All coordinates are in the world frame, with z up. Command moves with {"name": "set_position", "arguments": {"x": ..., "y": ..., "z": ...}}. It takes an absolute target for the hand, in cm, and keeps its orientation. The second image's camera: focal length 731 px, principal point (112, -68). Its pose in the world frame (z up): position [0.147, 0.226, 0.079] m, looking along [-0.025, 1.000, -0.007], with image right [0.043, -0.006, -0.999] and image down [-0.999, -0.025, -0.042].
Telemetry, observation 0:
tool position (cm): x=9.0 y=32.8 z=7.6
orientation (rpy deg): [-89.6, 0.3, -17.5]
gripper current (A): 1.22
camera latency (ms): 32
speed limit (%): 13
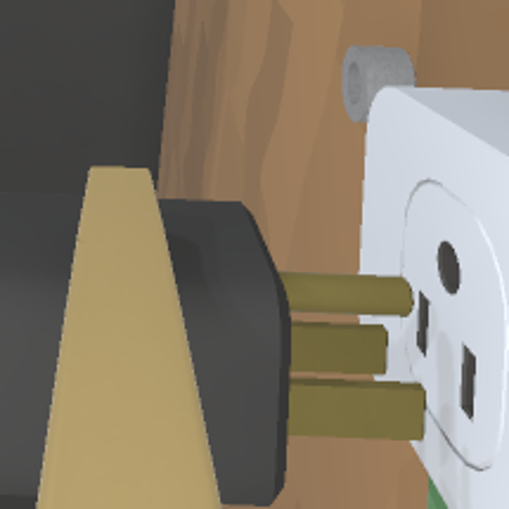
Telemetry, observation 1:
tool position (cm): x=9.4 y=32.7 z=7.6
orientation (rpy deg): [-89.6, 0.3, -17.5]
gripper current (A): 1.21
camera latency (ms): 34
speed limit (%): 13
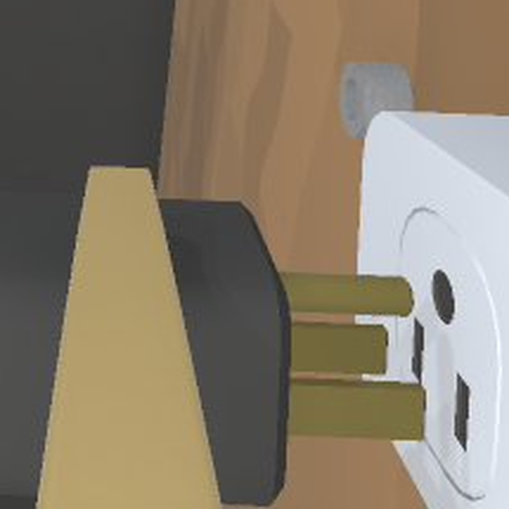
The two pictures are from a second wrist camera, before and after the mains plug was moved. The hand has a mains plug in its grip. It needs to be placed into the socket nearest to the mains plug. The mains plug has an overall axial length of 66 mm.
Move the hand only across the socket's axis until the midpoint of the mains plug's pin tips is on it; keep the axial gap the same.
{"name": "set_position", "arguments": {"x": 9.4, "y": 32.7, "z": 7.6}}
